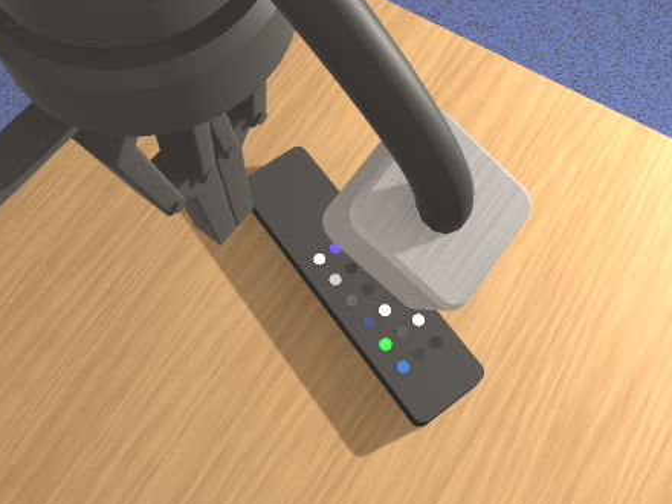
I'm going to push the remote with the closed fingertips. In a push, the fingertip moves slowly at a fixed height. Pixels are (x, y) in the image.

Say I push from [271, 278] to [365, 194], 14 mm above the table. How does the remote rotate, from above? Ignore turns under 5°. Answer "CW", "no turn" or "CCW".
CW
